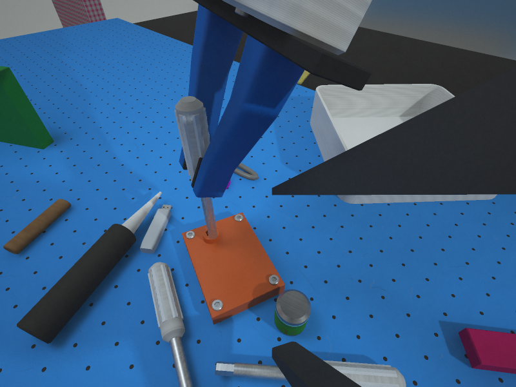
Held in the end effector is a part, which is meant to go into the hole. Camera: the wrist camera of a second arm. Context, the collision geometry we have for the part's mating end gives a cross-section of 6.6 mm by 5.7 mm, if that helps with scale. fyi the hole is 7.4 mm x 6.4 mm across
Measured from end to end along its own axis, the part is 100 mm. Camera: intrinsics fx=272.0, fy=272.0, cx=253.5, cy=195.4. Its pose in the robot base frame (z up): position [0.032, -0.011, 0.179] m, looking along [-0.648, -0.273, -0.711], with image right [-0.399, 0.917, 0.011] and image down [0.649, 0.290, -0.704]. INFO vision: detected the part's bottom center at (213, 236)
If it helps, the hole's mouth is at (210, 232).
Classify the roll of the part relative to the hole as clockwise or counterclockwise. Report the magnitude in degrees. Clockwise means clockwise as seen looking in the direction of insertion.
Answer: Hard to tell from this view: probably between 26° clockwise and 7° counterclockwise. I'd look again from closer, or from another side.
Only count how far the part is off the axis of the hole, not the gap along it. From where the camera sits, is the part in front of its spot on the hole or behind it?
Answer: in front
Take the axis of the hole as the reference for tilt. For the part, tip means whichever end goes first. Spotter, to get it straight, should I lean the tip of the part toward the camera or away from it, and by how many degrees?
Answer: Away from the camera, 4°
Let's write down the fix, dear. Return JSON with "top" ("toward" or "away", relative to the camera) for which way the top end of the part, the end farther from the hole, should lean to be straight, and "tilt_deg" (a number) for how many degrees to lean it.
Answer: {"top": "toward", "tilt_deg": 4}
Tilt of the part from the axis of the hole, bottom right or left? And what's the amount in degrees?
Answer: right, 1°
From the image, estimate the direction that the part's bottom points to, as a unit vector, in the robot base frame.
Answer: [0.04, 0.05, -1.00]
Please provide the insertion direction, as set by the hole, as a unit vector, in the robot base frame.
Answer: [0.00, 0.00, -1.00]
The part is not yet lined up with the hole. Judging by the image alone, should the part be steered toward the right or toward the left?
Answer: Toward the left
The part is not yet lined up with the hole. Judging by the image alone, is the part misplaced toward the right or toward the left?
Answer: Toward the right
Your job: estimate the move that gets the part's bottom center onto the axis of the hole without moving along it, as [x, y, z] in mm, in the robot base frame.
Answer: [-4.3, -5.0, 0.0]
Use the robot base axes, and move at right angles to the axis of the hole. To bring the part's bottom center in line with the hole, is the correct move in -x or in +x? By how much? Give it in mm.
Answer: -x, 4 mm
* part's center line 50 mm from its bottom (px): (203, 182)
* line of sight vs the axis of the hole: 38°
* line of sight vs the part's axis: 41°
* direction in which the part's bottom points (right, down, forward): [0.02, 0.74, 0.67]
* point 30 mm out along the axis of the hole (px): (205, 204)
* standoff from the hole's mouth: 3 mm
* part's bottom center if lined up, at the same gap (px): (210, 229)
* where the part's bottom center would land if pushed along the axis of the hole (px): (213, 239)
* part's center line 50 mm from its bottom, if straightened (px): (205, 185)
